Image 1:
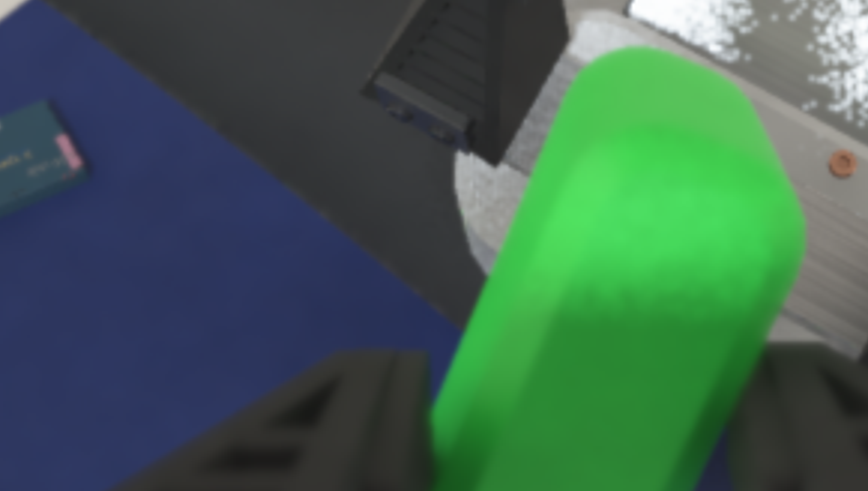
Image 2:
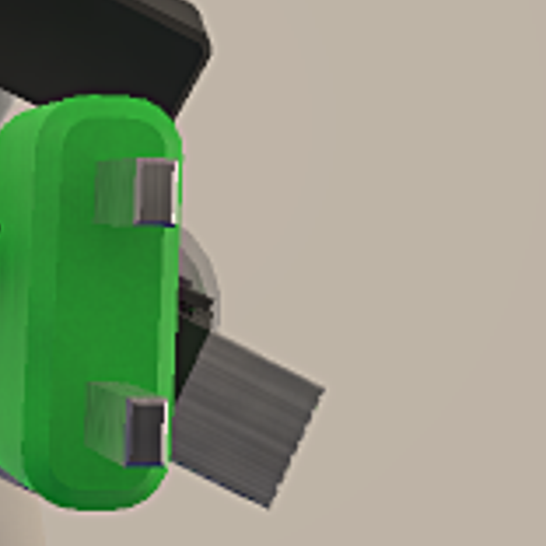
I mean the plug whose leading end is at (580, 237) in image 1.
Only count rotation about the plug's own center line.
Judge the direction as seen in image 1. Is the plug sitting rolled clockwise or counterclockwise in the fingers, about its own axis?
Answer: clockwise

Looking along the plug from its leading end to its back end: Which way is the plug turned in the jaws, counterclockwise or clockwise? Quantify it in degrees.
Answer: counterclockwise, 24 deg
